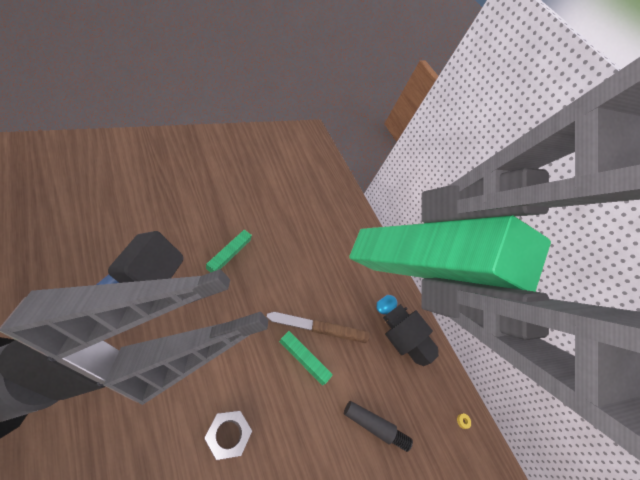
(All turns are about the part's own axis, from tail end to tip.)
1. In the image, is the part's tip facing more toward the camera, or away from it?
away
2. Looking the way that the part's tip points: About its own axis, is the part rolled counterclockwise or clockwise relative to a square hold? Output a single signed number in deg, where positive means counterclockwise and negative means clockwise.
-24
